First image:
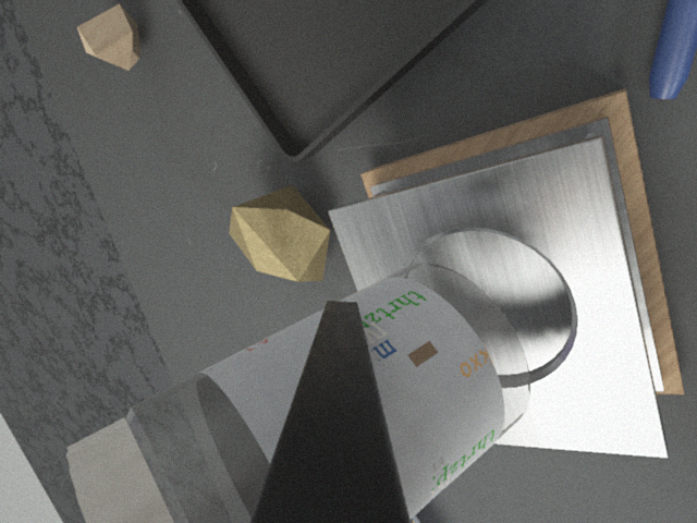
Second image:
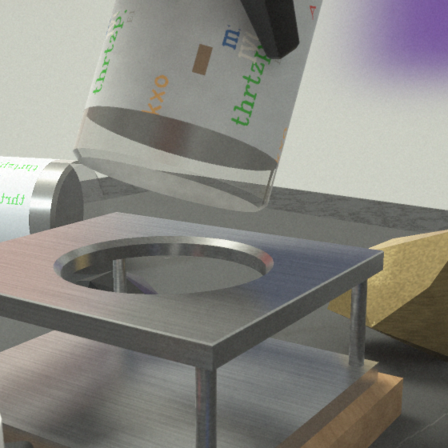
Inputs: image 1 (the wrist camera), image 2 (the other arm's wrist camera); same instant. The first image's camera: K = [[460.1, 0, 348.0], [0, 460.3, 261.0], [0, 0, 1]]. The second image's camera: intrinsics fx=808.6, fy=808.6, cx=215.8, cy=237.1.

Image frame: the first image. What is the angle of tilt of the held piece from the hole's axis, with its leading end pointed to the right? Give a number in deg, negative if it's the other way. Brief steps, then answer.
Leading end at (452, 344)
50 mm back along its center line: (332, 426)
If it were straight, that would be at (390, 451)
The difference has a component of 65.2 px to the left
At about 3.91 px/mm, that's 65.2 / 3.91 = 16.7 mm
Its back end leans asin(16.7 / 50) = 20° that way, so its leading end points to the right
So: +20
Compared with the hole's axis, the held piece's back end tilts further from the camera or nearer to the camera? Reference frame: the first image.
further
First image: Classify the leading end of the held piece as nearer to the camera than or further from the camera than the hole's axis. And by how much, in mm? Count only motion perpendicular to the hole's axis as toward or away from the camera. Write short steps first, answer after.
The first image: leading end at (452, 344), hole at (478, 312)
The second image: leading end at (168, 186), hole at (164, 261)
Let g be the gap along the axis, d the offset away from the first image's camera, and s the offset to the right in the first image
s ≈ -2.0 mm
In the first image it looks 13.4 mm out along the axis: 0.54 g + 0.84 d + 0.01 s = 13.4
In the second image it looks 22.4 mm out along the axis: 0.96 g + 0.26 d - 0.06 s = 22.4
Solving: g = 22.9 mm, d = 1.3 mm
So: further, 1.3 mm
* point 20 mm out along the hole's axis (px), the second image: (163, 196)
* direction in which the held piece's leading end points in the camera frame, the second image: [-0.26, 0.96, -0.07]
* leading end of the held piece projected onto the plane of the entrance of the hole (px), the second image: (169, 259)
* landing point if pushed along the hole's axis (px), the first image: (471, 312)
